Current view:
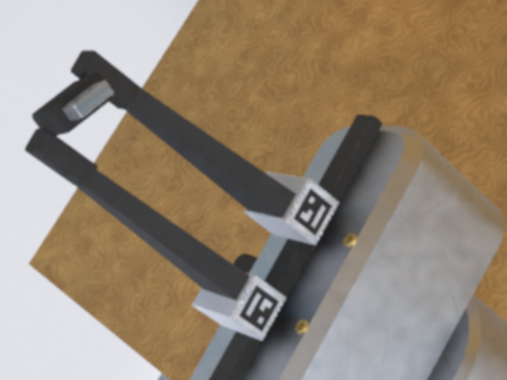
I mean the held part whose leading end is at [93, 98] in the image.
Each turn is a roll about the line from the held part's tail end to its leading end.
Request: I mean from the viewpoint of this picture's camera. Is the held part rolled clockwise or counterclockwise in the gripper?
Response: clockwise
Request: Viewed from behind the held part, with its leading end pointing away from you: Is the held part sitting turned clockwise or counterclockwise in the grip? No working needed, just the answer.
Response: counterclockwise
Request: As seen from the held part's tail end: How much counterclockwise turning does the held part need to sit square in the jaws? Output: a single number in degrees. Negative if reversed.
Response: -22
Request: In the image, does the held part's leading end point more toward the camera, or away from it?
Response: toward
